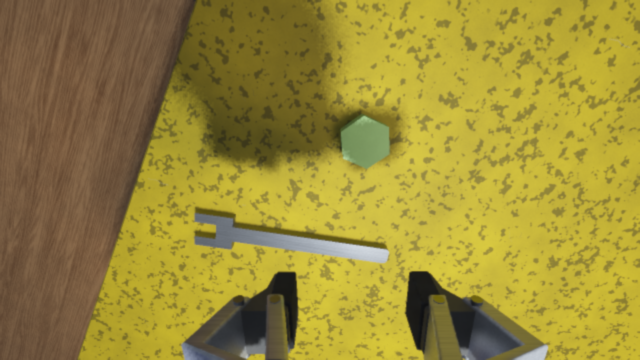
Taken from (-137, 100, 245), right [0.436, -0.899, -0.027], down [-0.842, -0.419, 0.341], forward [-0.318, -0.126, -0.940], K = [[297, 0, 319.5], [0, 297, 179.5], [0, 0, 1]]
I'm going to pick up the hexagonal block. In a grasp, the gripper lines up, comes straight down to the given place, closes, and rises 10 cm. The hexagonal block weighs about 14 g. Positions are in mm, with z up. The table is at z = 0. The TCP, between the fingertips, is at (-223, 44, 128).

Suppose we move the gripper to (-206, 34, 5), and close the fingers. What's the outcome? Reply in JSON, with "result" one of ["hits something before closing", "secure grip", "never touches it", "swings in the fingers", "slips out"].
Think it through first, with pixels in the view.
Open fingertips: (330, 184) and (391, 183)
Their height above the table: 5 mm
Way in: clear.
Between the pads: nothing. They close 4 mm to the side of it.
Answer: {"result": "never touches it"}

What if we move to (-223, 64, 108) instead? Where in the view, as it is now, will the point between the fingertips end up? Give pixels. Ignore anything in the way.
(316, 253)

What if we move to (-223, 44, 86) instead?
(346, 245)

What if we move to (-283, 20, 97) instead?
(338, 338)

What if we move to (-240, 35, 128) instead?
(351, 323)
